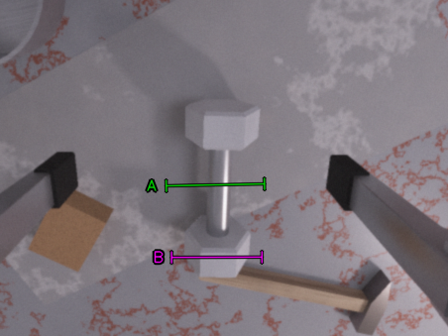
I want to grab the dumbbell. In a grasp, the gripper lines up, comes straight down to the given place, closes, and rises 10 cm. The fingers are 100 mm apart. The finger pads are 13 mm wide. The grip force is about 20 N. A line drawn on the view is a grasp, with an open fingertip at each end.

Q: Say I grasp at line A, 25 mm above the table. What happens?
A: It's held firmly, and lifts cleanly.
